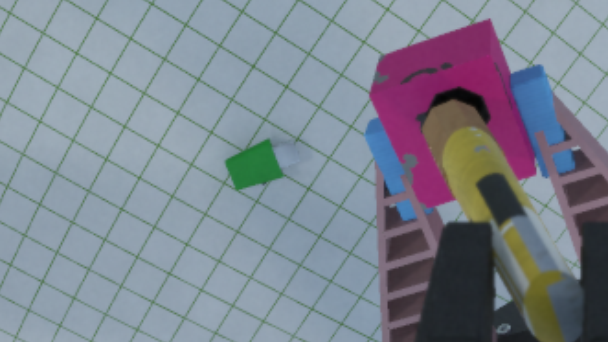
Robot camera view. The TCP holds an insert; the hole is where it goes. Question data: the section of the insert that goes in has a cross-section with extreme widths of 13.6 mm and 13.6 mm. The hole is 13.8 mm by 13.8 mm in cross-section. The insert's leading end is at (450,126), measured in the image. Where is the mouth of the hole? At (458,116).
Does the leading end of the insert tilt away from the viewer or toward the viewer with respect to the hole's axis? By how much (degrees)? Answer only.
away, 5°
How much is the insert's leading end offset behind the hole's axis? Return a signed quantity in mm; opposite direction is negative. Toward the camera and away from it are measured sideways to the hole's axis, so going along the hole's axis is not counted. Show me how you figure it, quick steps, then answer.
Leading end at (450,126), hole at (458,116)
Gap along the axis ≈ 4.4 mm
Pushed straight in, it lands at (451,118)
Its miss has a component of 2.9 px away from the viewer
Scale that way ≈ 3.66 px/mm
Offset = 2.9 / 3.66 = 0.8 mm
Final answer: 0.8
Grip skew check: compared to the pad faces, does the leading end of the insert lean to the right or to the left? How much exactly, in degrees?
left, 19°
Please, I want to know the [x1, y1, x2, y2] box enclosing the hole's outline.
[428, 89, 487, 141]
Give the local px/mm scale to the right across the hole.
4.1
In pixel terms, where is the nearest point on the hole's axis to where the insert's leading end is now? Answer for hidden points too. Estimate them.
(457,124)
